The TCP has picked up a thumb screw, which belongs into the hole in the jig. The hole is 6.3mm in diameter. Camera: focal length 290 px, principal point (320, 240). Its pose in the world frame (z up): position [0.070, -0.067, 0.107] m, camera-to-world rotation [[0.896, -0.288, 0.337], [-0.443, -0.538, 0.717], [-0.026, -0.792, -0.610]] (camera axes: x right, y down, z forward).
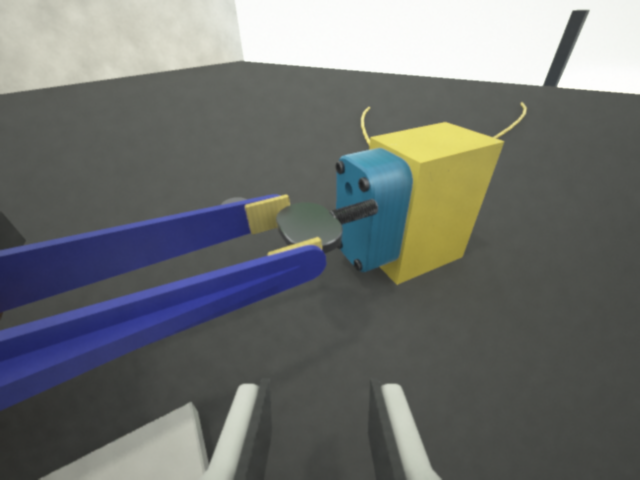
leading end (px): (373, 206)
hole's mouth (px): (348, 189)
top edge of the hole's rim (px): (346, 182)
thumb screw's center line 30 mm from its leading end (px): (297, 229)
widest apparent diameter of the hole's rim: 15 px
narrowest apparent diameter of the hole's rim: 7 px
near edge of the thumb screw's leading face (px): (378, 205)
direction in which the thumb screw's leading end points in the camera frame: [0.90, -0.29, 0.34]
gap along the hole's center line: 2 mm
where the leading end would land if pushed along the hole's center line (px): (377, 205)
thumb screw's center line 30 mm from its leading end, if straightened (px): (297, 229)
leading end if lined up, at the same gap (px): (344, 190)
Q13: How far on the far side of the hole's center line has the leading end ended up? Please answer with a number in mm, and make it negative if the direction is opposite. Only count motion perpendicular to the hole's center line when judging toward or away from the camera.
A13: -19
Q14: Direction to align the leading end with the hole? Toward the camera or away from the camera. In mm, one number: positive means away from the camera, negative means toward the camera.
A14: 19
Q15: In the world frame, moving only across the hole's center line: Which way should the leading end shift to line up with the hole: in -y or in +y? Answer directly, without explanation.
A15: +y
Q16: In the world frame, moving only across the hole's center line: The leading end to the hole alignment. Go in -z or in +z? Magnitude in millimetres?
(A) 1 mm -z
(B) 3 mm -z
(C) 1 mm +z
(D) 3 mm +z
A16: B
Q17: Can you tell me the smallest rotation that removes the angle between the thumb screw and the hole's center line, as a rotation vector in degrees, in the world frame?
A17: [0, 0, 0]
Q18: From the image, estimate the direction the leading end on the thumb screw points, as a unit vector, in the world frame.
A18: [1.00, 0.00, 0.00]
